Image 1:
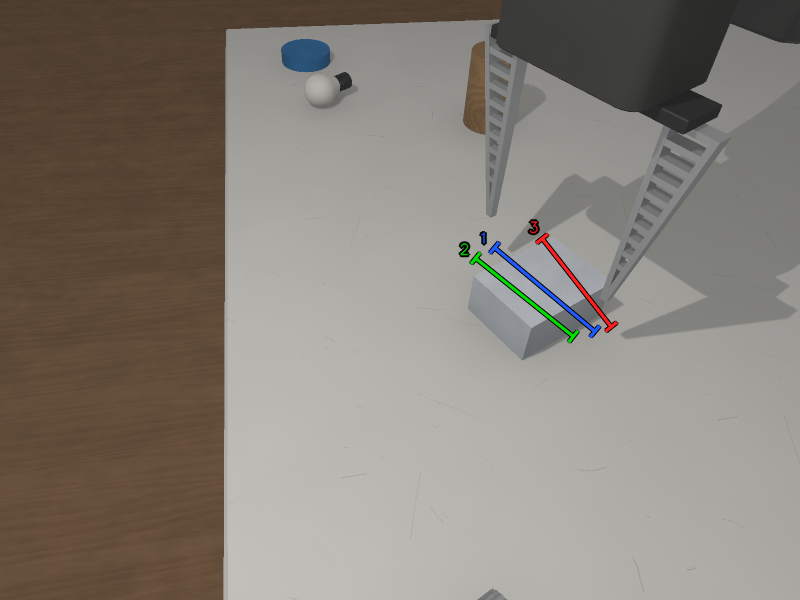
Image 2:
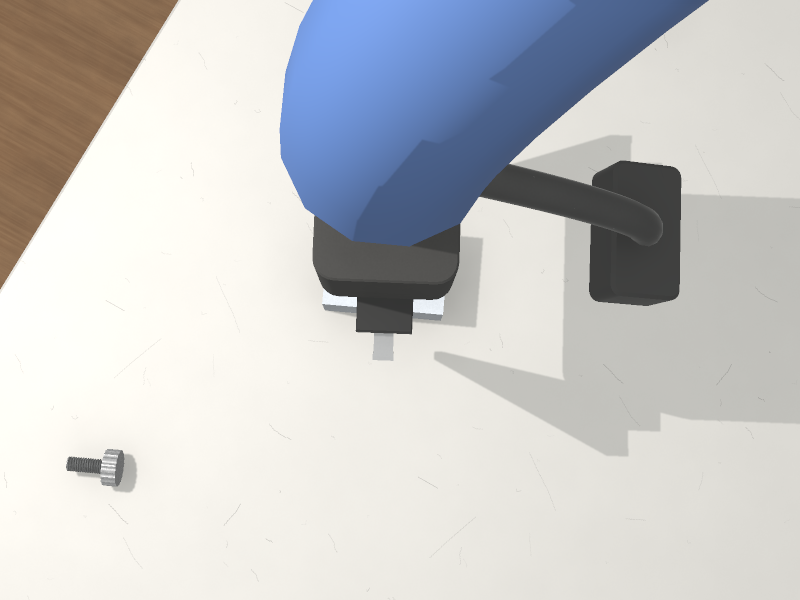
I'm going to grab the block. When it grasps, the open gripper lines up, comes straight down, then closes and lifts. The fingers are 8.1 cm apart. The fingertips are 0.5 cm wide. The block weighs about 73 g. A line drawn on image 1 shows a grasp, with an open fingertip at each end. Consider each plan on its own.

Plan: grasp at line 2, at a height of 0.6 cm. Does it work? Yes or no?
Yes

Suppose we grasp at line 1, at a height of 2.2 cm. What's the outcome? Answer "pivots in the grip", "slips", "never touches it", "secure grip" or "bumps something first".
secure grip
